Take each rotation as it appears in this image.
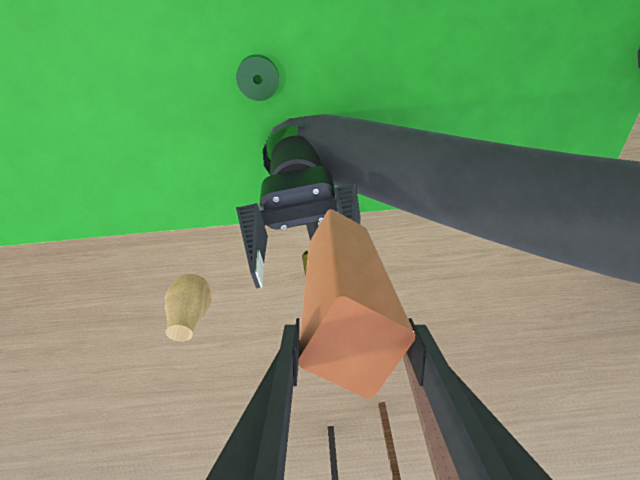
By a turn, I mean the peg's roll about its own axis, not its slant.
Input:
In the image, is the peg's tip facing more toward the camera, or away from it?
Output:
away
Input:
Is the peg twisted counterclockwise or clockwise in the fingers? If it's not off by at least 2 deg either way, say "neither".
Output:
clockwise
